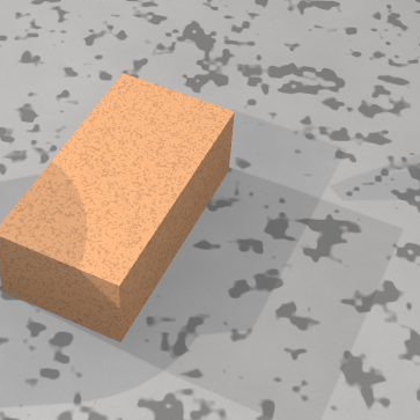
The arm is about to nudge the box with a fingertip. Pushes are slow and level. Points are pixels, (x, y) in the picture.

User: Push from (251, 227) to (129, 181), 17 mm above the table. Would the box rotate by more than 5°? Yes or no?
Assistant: Yes

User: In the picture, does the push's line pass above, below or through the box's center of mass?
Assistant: Above it

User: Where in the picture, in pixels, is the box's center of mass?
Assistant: (121, 199)
